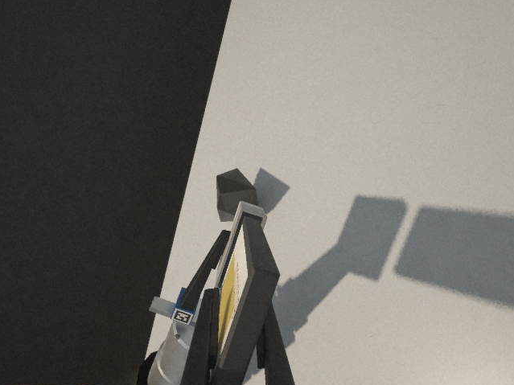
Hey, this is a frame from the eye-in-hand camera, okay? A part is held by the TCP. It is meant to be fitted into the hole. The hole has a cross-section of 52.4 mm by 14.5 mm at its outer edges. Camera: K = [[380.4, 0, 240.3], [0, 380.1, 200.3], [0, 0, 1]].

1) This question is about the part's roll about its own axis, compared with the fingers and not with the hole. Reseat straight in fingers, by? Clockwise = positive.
-19°

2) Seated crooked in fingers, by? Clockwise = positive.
+19°

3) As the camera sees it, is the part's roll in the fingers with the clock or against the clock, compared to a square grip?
with the clock

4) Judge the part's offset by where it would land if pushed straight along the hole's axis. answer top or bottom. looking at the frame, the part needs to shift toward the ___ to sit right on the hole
bottom
